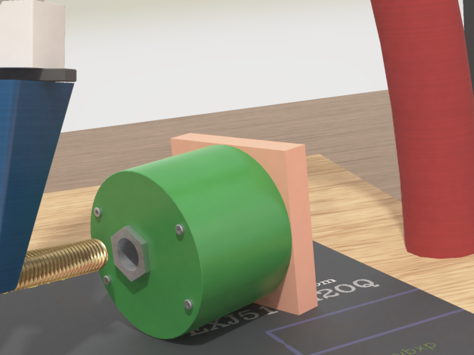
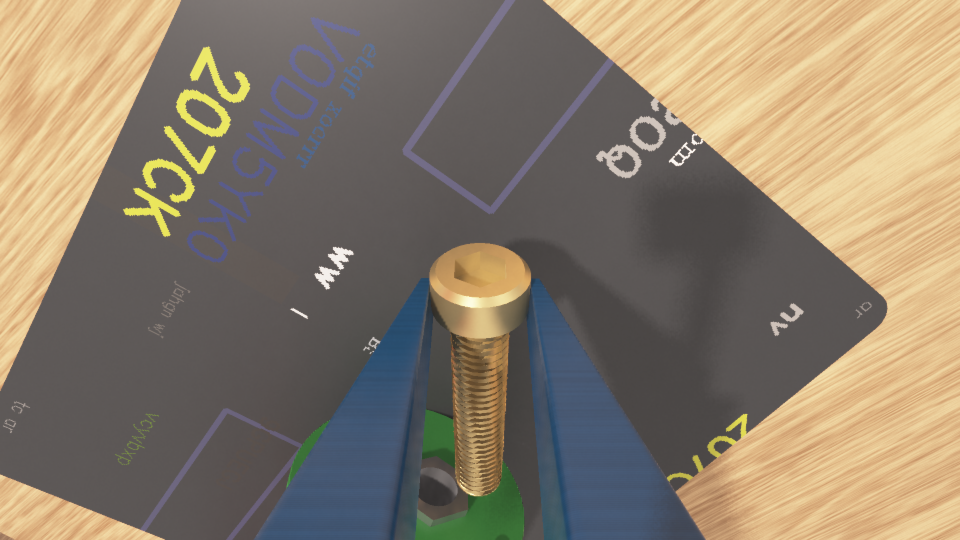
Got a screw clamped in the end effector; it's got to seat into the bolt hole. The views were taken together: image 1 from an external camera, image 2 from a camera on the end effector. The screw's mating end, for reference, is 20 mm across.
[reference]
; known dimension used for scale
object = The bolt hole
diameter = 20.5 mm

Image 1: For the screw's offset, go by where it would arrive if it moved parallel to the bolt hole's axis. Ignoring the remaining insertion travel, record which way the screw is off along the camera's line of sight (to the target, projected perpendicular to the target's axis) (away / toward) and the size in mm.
Away, 14.9 mm
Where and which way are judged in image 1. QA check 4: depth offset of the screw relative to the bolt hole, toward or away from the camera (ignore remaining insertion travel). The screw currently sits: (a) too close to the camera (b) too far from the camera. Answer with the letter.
b
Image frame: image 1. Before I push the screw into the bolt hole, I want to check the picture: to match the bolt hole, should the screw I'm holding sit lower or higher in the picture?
lower
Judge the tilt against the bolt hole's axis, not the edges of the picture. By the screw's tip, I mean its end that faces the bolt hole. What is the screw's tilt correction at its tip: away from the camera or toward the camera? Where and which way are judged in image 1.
The tip needs 21° toward the camera.
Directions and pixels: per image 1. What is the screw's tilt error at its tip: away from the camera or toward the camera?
The tip is off by 21° away from the camera.
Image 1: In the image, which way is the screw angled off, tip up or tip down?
Tip down
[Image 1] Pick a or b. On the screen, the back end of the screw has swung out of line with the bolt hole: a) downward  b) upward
b
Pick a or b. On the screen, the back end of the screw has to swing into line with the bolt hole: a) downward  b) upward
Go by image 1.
a
